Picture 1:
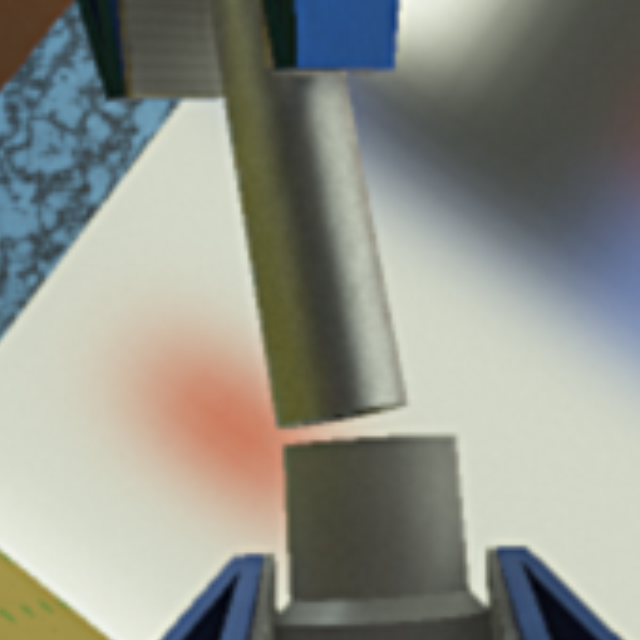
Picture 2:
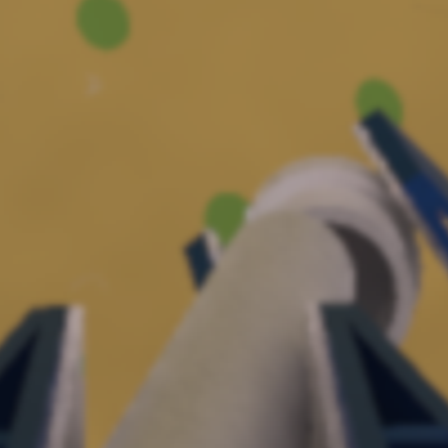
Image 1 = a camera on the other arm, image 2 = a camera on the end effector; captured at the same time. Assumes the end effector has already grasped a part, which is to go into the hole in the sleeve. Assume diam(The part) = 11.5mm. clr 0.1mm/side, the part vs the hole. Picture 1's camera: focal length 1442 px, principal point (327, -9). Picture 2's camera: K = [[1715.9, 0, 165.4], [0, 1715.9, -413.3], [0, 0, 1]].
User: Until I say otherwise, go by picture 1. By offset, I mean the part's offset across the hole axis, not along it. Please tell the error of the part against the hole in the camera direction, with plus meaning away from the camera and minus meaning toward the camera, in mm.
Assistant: +3.2 mm
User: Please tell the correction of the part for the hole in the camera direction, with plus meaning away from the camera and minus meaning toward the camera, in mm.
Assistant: -3.2 mm
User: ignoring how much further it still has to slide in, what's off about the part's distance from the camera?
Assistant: it's too far
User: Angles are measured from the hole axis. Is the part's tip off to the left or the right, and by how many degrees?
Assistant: The right, 7°
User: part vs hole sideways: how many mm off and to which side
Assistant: 2.2 mm, left
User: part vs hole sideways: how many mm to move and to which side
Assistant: 2.2 mm, right
